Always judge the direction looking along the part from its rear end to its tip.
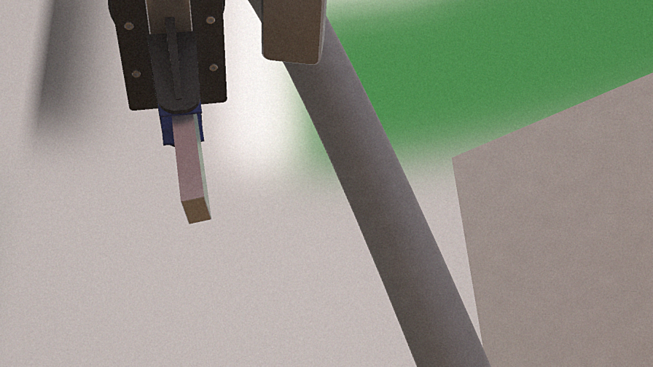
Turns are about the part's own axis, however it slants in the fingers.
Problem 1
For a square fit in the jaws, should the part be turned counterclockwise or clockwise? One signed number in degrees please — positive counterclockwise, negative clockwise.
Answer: 9
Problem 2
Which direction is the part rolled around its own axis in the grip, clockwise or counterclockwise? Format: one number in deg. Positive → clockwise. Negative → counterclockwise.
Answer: 9
